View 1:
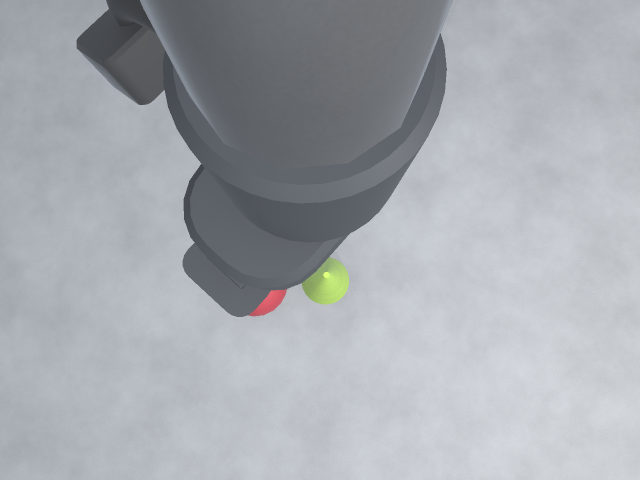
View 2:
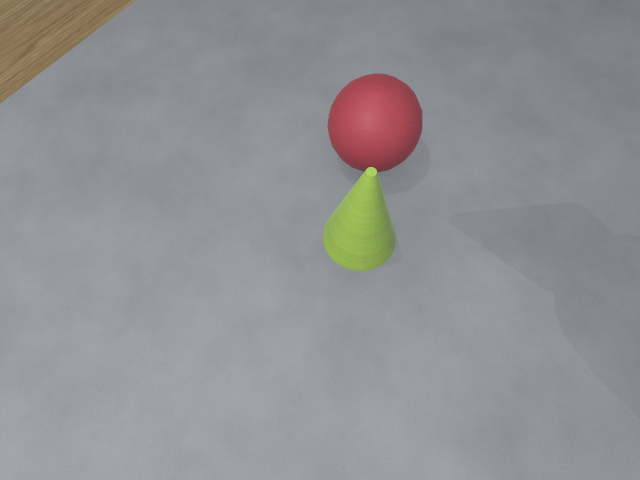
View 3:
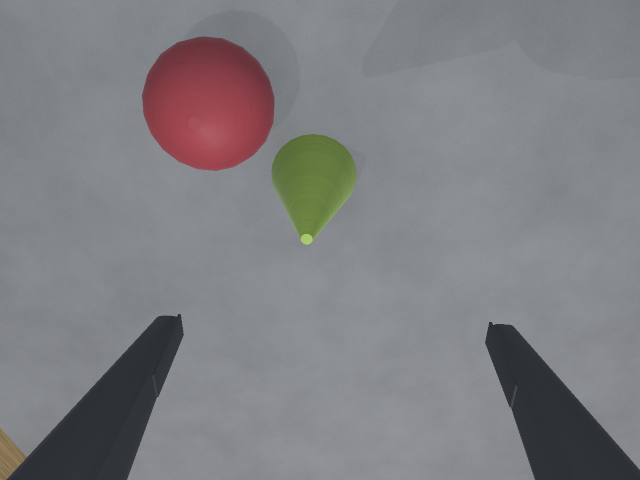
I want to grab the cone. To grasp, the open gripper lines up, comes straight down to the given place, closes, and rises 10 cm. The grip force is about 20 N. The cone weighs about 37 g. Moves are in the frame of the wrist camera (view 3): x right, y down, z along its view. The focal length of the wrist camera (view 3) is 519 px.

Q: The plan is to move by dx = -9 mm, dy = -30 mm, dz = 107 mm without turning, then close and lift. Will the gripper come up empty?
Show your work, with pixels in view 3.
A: Open fingertips: (225, 218) and (390, 222)
Their height above the table: 48 mm
Way in: clear.
The fingers overlap it by 22 mm from their tips.
Width at the pads: 16 mm
Once gripped, the pads press on it about 15° from head-on.
Weight: about 37 g
Center of mass: (312, 190), 3 mm horizontally from the middle of where it's gripped
The pads can hold that.
Answer: No
